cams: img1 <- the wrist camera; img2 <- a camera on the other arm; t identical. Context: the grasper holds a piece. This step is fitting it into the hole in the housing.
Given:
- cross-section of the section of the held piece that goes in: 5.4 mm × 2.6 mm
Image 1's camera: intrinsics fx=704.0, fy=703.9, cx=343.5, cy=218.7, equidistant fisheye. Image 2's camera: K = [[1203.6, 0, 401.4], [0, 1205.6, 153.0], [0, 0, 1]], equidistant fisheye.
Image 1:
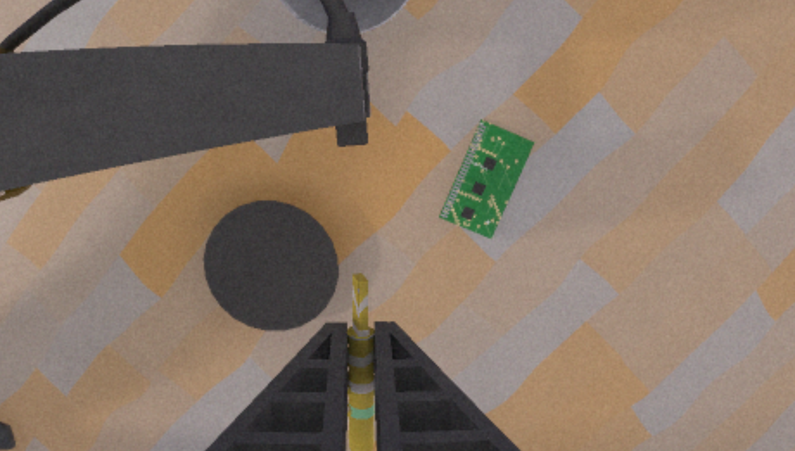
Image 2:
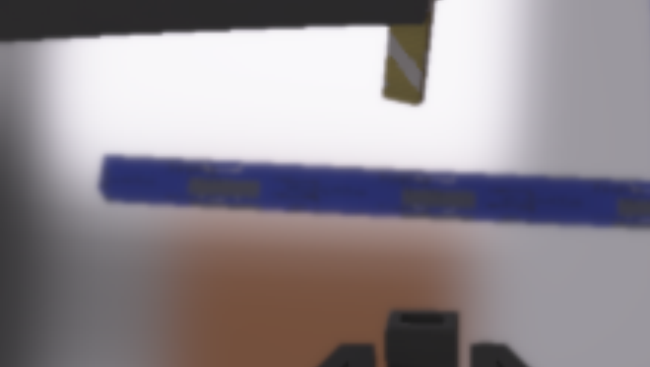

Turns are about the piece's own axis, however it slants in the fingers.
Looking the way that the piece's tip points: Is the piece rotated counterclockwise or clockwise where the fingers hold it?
clockwise

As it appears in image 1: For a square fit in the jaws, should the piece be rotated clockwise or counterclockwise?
clockwise

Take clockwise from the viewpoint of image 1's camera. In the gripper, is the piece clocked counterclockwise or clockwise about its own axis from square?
counterclockwise

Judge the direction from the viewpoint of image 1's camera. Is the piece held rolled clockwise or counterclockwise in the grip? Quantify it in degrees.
counterclockwise, 17°
